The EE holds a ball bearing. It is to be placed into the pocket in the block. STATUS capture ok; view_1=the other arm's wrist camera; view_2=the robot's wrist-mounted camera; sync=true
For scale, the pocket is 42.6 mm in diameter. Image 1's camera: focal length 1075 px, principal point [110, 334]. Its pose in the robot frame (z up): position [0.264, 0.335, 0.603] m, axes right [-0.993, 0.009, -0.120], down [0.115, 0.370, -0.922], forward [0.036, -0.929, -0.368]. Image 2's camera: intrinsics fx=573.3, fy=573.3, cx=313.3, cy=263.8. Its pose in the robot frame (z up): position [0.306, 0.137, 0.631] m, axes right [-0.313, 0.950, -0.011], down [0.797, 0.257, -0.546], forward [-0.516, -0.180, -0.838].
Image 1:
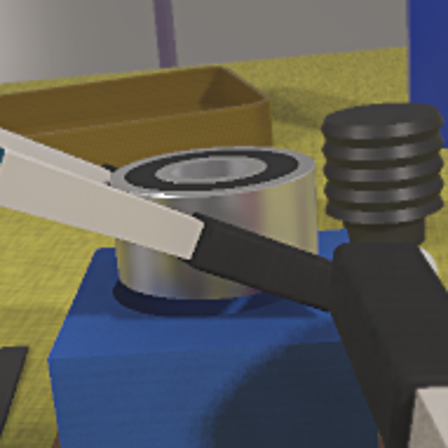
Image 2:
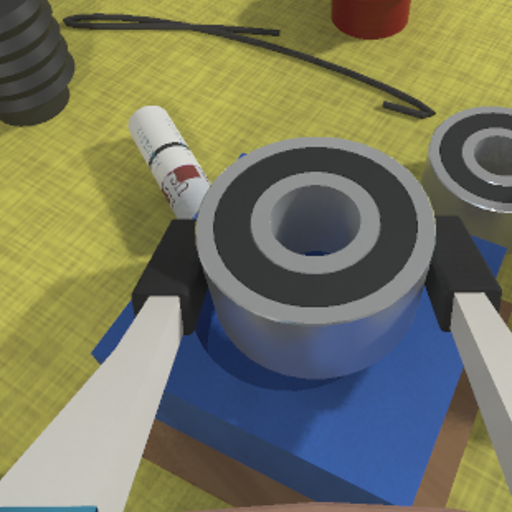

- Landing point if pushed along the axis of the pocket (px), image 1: [219, 287]
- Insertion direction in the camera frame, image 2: [0.01, 0.55, 0.84]
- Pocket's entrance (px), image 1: [208, 281]
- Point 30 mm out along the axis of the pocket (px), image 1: [196, 145]

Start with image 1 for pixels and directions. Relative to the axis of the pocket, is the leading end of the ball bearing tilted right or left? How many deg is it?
1° left
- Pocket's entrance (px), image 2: [291, 295]
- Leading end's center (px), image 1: [217, 265]

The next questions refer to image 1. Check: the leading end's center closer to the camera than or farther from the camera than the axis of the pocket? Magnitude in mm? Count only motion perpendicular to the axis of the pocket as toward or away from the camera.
5 mm closer

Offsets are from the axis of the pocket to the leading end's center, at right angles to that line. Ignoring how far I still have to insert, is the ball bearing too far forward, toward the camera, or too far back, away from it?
It's too far forward.
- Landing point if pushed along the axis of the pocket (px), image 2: [316, 295]
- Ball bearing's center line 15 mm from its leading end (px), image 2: [315, 238]
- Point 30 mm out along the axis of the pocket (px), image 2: [283, 206]
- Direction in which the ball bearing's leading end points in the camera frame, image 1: [0.10, 0.93, 0.36]
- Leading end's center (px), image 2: [316, 282]
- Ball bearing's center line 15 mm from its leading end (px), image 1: [212, 196]
